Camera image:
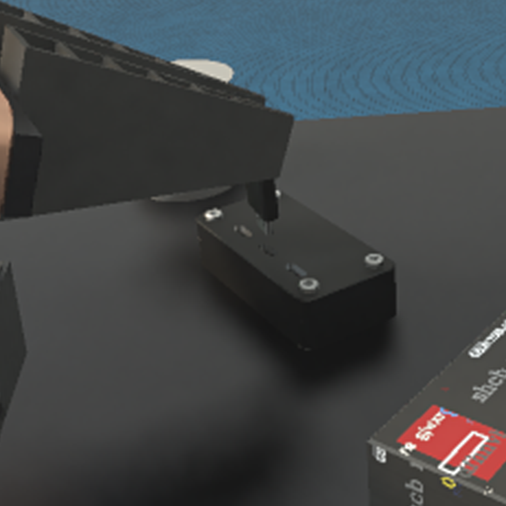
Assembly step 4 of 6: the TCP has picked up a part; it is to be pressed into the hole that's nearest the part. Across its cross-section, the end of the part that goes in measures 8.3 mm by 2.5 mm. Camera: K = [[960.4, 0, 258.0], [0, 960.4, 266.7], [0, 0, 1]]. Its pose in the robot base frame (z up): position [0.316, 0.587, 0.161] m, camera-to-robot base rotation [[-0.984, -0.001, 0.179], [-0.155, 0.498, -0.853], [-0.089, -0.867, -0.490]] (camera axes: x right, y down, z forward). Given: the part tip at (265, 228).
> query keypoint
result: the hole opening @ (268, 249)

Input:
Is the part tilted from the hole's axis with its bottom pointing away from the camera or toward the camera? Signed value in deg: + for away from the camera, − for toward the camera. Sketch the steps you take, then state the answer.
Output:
Bottom at (265, 228)
10 mm back along its center line: (262, 201)
If it were straight, that would be at (263, 199)
The difference has a component of 2.4 px toward the camera
At about 1.46 px/mm, that's 2.4 / 1.46 = 1.6 mm
Its top leans asin(1.6 / 10) = 9° that way, so its bottom points away from the camera
=> 9

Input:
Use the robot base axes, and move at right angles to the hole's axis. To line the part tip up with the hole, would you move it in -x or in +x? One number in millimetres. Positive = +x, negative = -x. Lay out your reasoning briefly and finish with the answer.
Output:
Move right ≈ 0.1 mm, along [-0.98, -0.19, 0.00]
Move away from the camera ≈ -0.1 mm, along [0.19, -0.98, 0.00]
x: 0.1 × -0.98 + -0.1 × 0.19 = -0.1 mm
=> -0.1

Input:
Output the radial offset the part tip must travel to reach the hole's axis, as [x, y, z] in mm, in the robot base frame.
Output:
[-0.1, 0.0, 0.0]

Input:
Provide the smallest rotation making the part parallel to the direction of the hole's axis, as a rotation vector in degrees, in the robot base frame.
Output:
[10, 0, 0]

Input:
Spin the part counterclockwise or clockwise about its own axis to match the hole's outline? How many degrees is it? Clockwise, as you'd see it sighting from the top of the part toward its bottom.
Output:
Unclear from this view: probably between 20° clockwise and 17° counterclockwise. I'd look again from closer, or from another side.

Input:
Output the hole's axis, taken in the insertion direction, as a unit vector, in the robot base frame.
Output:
[0.00, 0.00, -1.00]

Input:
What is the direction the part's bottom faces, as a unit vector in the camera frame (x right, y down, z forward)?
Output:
[0.11, 0.77, 0.63]

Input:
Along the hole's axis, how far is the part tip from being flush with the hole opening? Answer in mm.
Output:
7.1 mm

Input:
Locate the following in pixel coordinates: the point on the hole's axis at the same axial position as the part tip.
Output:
(266, 229)

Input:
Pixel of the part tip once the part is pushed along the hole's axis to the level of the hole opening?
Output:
(267, 249)
